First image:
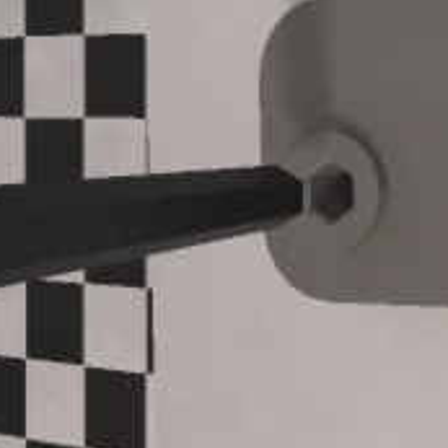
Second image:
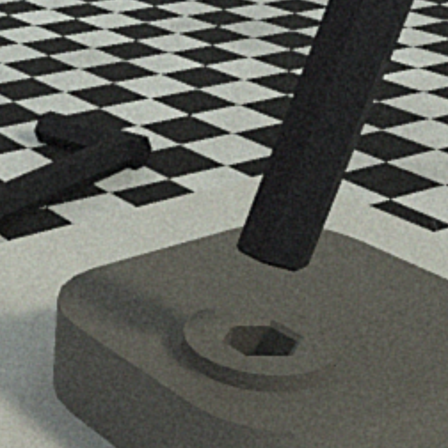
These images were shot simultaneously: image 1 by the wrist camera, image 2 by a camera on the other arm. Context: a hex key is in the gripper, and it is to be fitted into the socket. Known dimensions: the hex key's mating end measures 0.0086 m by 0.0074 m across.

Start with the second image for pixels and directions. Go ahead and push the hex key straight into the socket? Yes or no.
No. Swing the hex key's rear end 12° left and 14° toward the camera, pivoting on its leading end. Turn it 2° counterclockwise, as seen from its rear end. Then guide it straight in.
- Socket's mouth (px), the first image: (328, 191)
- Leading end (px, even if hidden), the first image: (277, 196)
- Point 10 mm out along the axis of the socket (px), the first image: (278, 196)
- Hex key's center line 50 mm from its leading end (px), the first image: (28, 232)
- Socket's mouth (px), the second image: (259, 337)
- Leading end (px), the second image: (270, 260)
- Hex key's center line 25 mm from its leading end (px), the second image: (354, 43)
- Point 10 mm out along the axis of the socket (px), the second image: (270, 260)
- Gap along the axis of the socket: 10 mm
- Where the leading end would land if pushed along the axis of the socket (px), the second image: (259, 337)
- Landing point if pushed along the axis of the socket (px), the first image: (328, 191)
